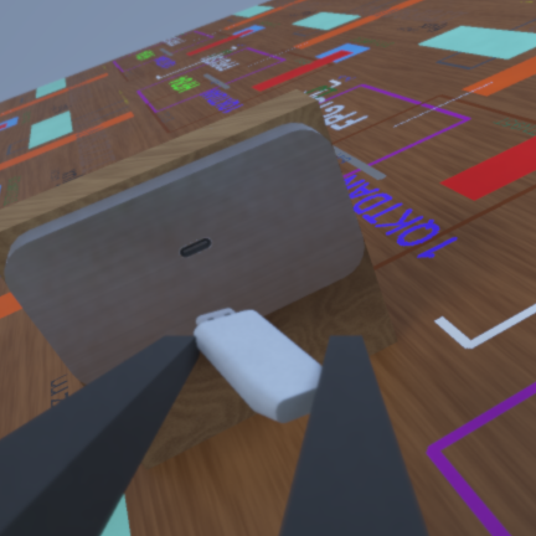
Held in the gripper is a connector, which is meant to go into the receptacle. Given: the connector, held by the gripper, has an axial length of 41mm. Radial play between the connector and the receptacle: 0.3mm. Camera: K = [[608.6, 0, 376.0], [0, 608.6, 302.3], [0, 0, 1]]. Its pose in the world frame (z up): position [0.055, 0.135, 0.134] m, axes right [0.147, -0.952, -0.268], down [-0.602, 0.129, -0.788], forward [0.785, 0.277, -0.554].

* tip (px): (214, 316)
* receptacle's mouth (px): (195, 247)
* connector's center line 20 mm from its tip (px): (252, 353)
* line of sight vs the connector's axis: 30°

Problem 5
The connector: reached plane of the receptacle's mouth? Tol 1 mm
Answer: no
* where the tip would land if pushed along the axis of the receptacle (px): (187, 249)

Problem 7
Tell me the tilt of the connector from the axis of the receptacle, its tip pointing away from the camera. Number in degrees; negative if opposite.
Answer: 1

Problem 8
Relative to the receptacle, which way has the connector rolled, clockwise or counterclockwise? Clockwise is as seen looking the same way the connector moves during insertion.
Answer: clockwise

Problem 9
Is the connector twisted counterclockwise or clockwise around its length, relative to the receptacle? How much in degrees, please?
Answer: 18° clockwise

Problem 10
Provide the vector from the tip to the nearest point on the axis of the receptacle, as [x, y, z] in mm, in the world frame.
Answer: [1.1, -1.7, -0.5]

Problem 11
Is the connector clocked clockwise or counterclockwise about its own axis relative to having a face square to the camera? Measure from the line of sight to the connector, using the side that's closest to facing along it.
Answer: clockwise

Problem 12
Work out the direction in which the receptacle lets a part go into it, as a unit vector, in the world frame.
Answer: [0.84, 0.54, 0.00]

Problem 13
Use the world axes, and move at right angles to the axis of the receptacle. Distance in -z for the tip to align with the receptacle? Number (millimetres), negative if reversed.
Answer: 0.5
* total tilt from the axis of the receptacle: 12°
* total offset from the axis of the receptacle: 2.0 mm
